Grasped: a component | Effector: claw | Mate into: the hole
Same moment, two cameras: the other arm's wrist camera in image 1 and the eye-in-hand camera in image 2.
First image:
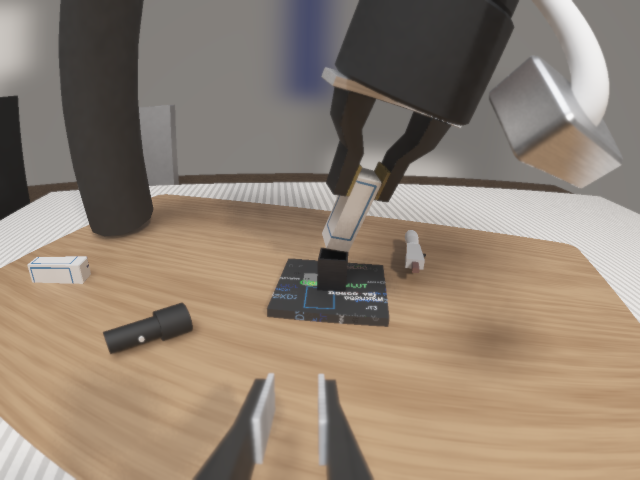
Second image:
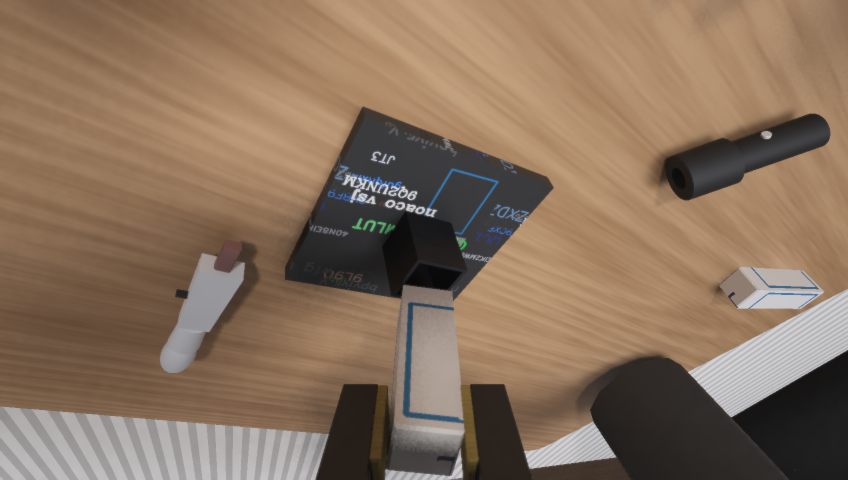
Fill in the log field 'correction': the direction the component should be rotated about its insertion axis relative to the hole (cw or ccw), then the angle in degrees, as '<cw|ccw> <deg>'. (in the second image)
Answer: cw 18.6
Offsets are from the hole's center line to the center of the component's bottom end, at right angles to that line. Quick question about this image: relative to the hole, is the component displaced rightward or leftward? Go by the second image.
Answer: It's displaced leftward.
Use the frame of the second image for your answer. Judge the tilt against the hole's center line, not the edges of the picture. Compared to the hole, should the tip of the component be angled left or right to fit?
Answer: Left.
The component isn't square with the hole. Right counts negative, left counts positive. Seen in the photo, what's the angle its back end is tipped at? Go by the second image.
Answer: 7.9°
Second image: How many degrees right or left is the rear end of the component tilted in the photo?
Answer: 7.9° left.
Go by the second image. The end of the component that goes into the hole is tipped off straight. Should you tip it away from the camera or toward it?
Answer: toward
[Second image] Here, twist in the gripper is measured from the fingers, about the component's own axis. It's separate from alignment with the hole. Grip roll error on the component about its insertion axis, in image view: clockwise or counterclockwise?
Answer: clockwise
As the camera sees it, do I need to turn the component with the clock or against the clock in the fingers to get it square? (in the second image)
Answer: against
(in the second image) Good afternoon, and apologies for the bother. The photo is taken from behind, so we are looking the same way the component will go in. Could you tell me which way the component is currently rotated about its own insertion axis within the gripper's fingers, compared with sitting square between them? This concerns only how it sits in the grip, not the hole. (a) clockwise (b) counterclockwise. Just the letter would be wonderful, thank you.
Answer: a
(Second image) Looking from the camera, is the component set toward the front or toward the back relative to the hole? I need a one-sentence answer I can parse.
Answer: It is set toward the back.
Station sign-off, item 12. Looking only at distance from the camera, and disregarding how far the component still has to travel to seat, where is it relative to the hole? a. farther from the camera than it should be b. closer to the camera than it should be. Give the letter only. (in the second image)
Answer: a
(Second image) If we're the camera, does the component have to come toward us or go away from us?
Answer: toward us
